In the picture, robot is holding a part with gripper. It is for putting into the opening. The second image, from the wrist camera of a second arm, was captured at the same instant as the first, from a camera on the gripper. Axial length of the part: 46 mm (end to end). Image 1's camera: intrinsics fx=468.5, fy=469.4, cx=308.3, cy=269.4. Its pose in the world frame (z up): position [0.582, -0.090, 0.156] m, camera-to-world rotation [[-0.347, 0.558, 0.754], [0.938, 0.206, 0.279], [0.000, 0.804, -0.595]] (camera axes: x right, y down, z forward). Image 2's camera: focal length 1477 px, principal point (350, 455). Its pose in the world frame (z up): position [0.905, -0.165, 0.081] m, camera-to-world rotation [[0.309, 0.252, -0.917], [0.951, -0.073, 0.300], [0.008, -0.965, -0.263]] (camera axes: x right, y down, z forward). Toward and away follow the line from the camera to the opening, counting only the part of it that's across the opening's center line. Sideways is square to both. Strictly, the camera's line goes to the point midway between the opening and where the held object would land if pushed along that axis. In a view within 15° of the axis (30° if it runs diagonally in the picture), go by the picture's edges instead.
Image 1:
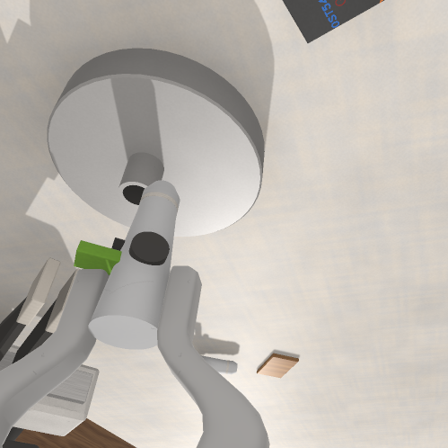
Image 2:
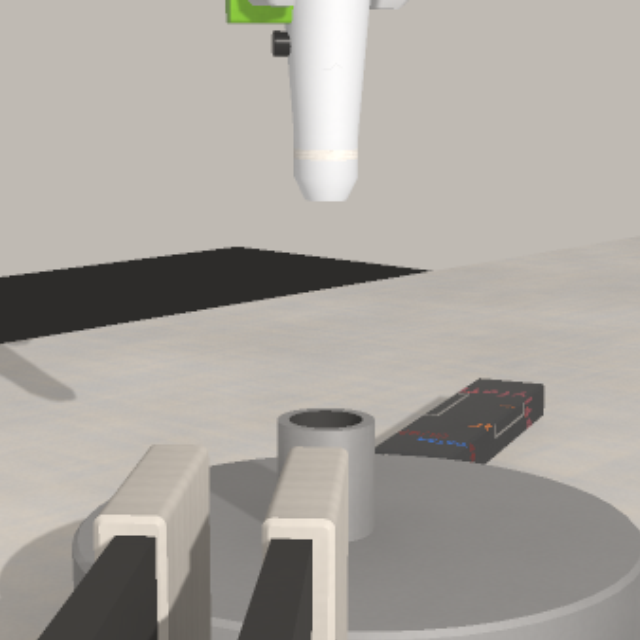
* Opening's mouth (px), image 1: (137, 195)
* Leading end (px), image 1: (163, 188)
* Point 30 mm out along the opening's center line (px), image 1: (117, 261)
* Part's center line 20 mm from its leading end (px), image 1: (149, 243)
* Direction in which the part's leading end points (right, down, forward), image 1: [0.00, -0.80, 0.59]
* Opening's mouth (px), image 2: (326, 419)
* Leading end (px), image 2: (325, 199)
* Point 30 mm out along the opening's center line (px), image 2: (327, 197)
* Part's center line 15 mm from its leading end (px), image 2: (326, 100)
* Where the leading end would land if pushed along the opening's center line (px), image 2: (325, 365)
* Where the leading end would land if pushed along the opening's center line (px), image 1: (179, 129)
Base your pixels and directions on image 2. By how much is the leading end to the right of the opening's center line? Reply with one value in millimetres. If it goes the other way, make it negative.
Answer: -0.2
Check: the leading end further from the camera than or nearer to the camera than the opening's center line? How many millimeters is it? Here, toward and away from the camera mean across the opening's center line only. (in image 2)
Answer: 35.7 mm further
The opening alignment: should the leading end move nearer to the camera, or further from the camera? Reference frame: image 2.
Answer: Nearer
